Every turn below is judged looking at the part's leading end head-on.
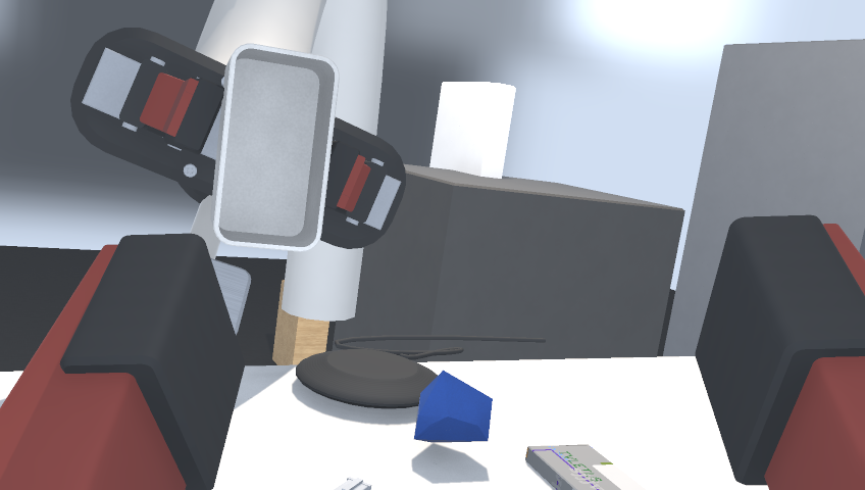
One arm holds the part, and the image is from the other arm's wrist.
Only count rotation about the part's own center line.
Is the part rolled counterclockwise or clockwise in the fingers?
counterclockwise

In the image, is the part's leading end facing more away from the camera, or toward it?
toward
